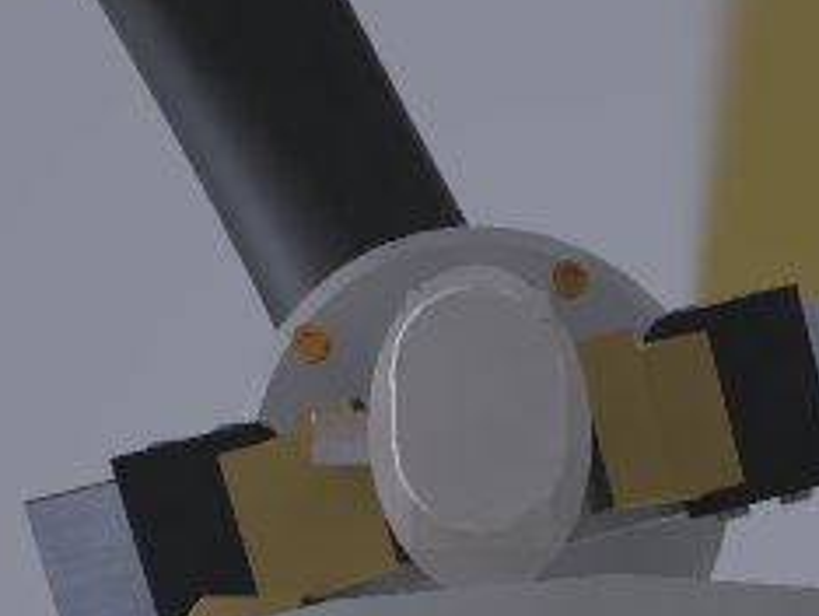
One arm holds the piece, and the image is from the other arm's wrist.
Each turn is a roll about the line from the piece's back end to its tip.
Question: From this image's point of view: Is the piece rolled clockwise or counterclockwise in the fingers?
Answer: clockwise

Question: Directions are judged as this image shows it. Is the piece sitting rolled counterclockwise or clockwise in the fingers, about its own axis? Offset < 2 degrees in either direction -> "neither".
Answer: clockwise

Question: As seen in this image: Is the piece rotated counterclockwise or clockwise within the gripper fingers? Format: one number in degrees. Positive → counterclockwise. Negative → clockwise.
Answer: -14

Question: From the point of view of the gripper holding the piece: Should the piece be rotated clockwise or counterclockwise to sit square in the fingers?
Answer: clockwise

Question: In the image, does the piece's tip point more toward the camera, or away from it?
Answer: toward
